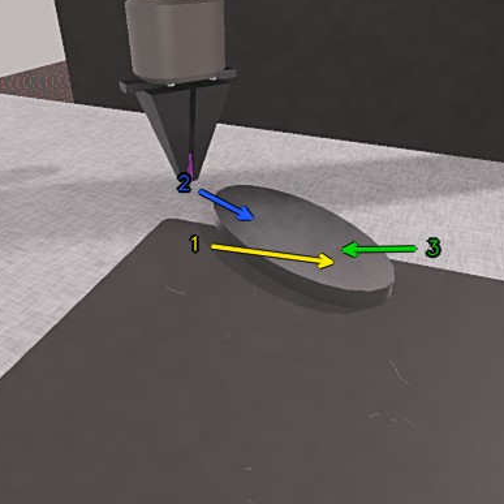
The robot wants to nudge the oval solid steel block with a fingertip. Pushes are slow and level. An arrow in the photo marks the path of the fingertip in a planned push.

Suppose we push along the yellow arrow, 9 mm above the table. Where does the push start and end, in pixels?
From [213, 246] to [330, 262]

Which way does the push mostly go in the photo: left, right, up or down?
right

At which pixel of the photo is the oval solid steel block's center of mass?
[290, 235]

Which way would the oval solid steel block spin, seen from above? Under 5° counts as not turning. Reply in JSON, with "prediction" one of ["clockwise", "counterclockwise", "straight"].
{"prediction": "counterclockwise"}
